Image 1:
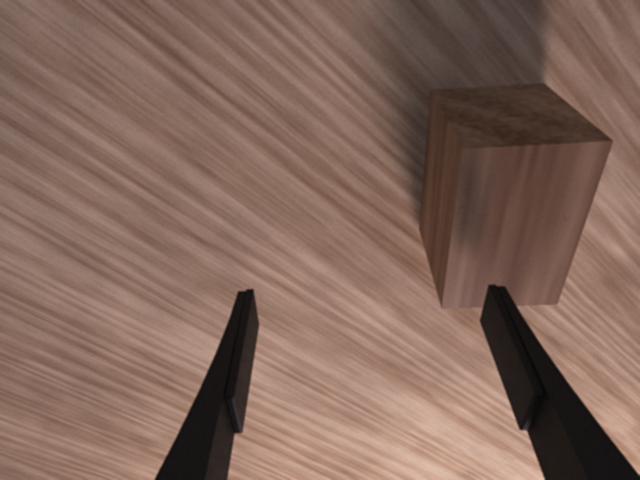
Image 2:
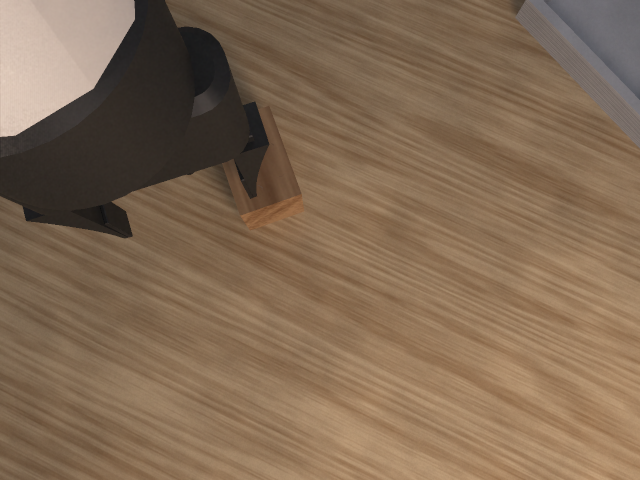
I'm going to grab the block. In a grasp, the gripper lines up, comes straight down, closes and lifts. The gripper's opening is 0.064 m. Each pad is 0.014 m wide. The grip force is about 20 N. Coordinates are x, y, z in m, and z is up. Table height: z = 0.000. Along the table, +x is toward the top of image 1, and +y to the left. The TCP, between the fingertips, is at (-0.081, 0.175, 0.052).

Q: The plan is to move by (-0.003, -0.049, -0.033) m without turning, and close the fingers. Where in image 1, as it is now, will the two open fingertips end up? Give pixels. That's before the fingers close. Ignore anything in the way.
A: (411, 247) and (599, 243)

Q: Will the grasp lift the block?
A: Yes

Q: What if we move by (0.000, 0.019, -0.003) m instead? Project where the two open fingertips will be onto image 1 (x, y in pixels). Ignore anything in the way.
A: (193, 298) and (414, 294)
